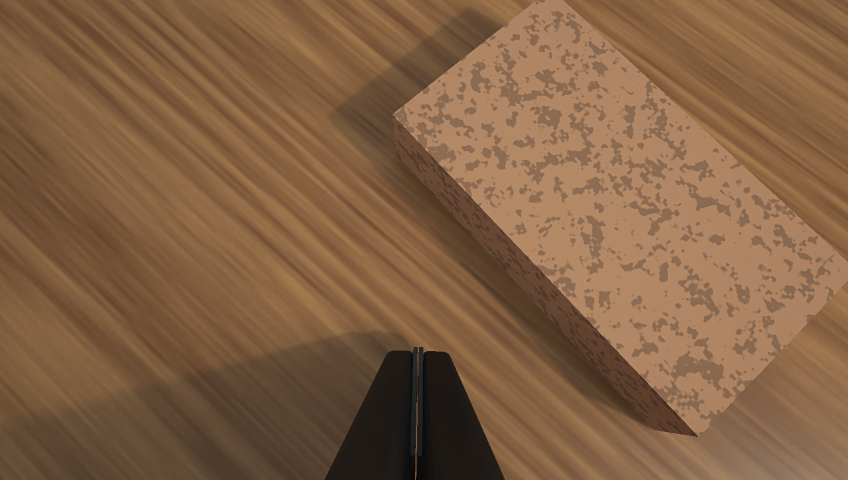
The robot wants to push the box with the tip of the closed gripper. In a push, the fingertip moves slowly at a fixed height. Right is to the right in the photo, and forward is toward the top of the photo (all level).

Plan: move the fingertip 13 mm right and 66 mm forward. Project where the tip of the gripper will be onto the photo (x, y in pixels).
(474, 86)

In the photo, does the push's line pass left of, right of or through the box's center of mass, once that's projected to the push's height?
Left of it

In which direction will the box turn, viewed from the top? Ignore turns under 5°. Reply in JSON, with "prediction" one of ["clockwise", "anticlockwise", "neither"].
{"prediction": "clockwise"}

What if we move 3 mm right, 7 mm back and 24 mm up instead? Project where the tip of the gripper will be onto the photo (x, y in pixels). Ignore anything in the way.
(435, 402)
